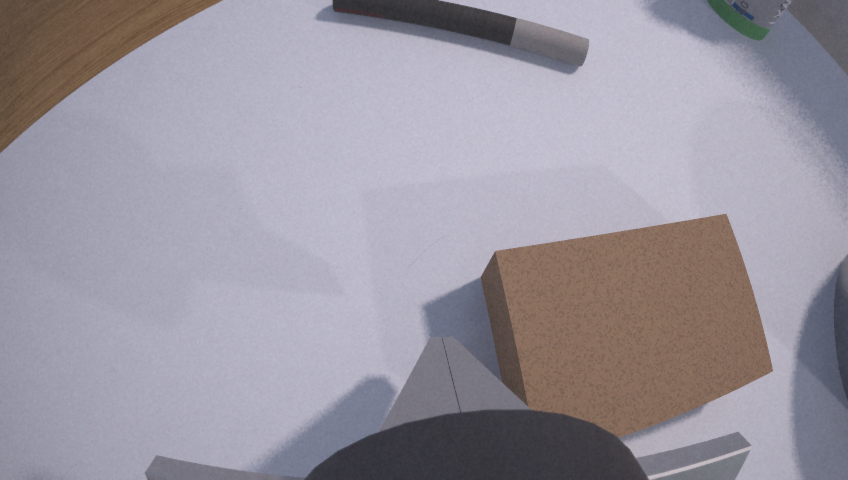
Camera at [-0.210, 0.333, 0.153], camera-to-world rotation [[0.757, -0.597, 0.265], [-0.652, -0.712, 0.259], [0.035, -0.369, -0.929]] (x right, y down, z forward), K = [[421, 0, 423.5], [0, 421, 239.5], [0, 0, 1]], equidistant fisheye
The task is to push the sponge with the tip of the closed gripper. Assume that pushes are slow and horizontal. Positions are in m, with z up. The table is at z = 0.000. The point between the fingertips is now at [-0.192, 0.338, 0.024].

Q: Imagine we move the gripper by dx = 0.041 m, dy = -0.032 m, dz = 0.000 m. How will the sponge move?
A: It slides along with almost no turn.
